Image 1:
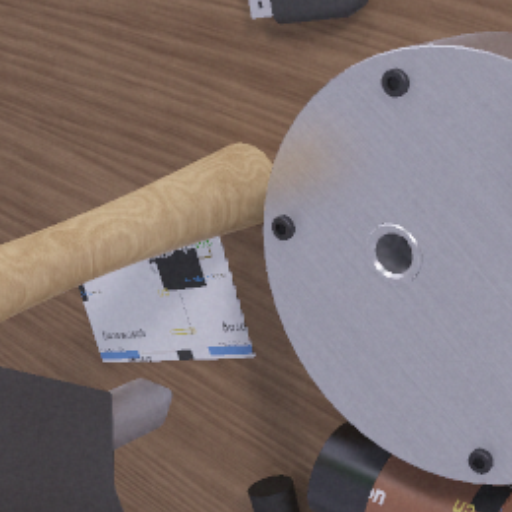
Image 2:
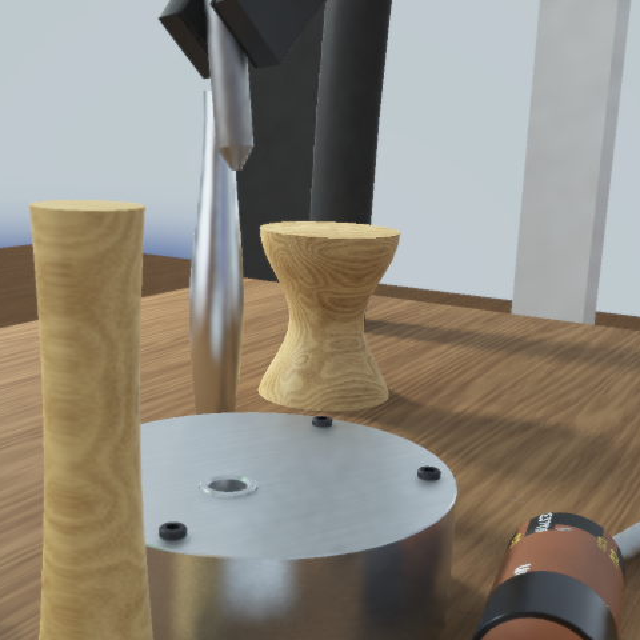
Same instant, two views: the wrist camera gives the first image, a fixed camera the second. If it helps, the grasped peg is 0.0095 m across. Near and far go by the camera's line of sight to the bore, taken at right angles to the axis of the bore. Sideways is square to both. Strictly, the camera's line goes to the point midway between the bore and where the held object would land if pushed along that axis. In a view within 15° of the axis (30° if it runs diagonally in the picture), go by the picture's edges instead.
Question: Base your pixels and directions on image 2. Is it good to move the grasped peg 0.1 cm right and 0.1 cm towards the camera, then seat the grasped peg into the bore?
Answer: Not yet. That move goes the wrong way. Tilt the grasped peg's rear end 5.5 degrees right and 4.9 degrees towards the camera, pivoting on its tip. Move the grasped peg 0.1 cm left and 0.1 cm towards the camera. Then slide it straight in.
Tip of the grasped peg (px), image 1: (166, 394)
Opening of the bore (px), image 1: (392, 254)
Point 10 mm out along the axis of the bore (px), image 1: (372, 266)
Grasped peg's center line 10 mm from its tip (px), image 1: (129, 411)
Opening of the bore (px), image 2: (228, 483)
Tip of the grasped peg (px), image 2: (236, 170)
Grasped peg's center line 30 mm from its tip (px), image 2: (227, 46)
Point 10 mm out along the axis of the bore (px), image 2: (228, 448)
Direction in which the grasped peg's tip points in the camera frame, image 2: [0.06, 0.98, 0.17]
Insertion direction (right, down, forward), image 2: [-0.04, 0.97, 0.25]
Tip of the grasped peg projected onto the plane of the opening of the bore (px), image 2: (231, 482)
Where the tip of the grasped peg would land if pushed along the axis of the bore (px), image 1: (394, 257)
